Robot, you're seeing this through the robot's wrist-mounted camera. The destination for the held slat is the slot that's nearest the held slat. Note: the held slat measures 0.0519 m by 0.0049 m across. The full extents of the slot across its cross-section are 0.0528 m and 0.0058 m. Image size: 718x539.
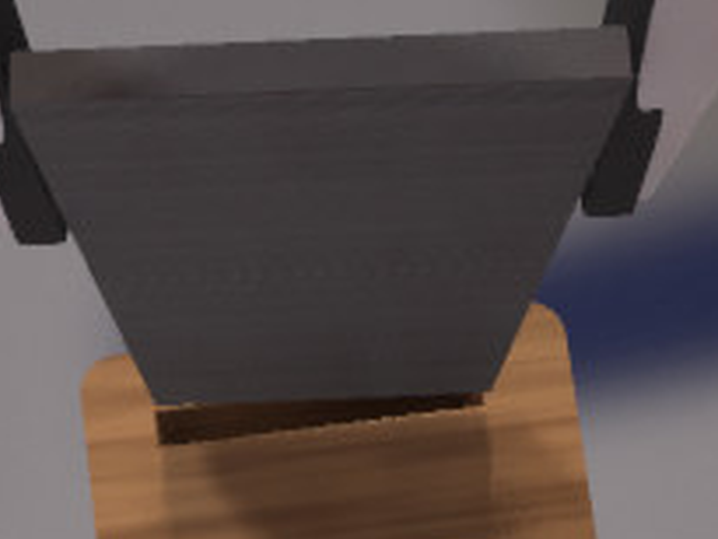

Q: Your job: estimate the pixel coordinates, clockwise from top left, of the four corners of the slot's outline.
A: (155, 411), (479, 370), (484, 405), (159, 446)

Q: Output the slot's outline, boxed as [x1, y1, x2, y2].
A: [155, 370, 484, 446]

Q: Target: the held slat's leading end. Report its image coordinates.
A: (322, 384)

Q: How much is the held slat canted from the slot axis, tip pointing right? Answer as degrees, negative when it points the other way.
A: -0.7

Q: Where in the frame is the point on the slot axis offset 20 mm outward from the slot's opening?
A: (317, 375)

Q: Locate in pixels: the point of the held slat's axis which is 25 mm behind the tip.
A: (322, 323)

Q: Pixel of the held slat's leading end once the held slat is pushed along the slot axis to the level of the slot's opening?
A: (323, 396)

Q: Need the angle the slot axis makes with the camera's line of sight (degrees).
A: 13.8°

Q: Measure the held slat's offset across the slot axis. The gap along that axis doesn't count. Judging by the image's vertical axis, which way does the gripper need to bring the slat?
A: Down

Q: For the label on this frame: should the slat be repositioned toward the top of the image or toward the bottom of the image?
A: Bottom

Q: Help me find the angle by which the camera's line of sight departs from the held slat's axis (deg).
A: 18.6°

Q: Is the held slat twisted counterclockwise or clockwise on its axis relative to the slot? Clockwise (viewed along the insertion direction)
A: clockwise

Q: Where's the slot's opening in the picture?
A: (319, 408)

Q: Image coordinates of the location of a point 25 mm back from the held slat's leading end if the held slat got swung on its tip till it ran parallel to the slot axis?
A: (319, 335)

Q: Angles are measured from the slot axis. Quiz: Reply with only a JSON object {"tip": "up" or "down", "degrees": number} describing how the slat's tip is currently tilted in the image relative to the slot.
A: {"tip": "down", "degrees": 3.6}

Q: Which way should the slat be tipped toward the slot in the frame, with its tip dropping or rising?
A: rising

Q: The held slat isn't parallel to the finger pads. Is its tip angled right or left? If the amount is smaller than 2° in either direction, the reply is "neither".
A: neither

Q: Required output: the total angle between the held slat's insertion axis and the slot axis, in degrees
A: 3.7°
